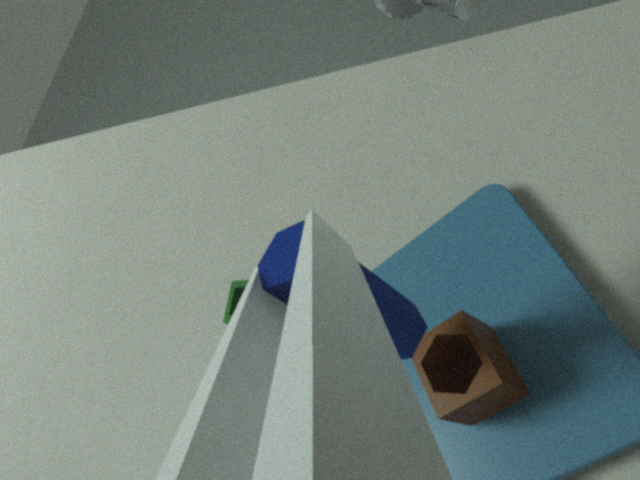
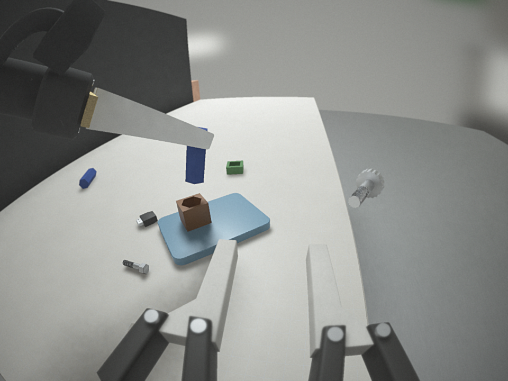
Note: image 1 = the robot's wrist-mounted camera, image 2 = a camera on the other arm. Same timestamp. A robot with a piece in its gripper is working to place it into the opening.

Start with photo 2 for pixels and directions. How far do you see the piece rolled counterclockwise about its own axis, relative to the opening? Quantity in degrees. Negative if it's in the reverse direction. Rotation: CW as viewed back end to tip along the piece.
+8
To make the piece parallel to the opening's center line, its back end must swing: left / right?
Left
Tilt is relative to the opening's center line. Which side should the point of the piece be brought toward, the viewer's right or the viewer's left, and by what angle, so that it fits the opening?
The viewer's right, 11°
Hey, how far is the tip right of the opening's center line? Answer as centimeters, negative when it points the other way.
+0.8
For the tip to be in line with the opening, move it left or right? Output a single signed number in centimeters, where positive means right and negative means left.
-0.8
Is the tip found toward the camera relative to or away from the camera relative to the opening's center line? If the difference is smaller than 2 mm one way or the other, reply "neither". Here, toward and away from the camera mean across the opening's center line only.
Away
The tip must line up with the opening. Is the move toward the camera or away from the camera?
Toward
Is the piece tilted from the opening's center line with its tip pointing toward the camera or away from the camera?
Toward
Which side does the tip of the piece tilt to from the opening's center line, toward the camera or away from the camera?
Toward
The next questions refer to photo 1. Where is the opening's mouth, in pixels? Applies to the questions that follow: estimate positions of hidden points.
(450, 363)
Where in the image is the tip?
(399, 333)
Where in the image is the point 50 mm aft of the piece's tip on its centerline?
(291, 260)
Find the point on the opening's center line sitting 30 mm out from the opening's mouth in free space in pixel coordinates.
(403, 345)
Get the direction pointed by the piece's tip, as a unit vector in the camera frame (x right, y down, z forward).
[0.68, 0.49, 0.54]
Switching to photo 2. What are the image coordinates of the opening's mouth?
(191, 201)
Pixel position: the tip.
(194, 180)
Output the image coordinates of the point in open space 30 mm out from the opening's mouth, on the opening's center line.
(186, 175)
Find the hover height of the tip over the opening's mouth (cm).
2.1 cm
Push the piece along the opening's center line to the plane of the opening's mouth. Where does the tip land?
(198, 197)
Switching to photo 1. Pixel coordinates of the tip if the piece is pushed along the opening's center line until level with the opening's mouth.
(431, 346)
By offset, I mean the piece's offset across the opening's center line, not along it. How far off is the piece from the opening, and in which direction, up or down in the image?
3 mm up
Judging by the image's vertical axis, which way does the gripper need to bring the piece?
Down
